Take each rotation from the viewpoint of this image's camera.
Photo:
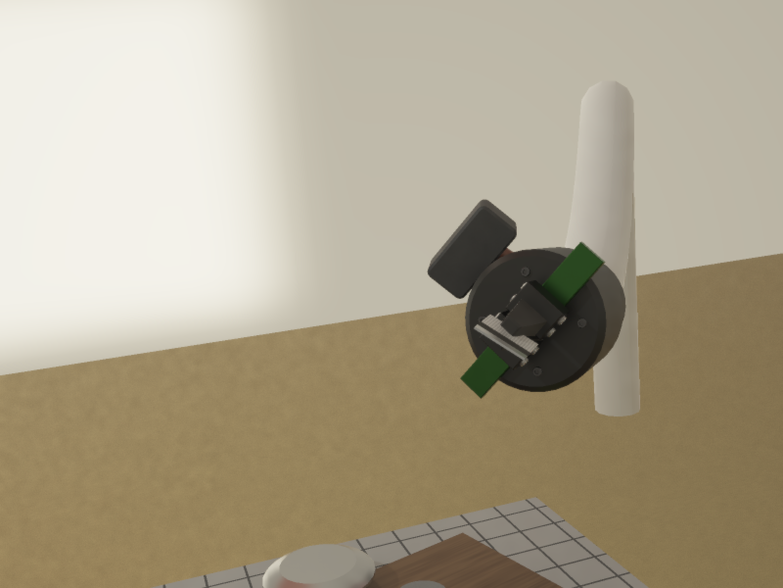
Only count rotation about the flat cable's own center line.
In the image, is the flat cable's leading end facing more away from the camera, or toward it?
toward
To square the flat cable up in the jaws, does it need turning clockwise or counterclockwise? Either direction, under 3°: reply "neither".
clockwise
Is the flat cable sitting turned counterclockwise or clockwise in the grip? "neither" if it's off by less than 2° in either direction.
counterclockwise
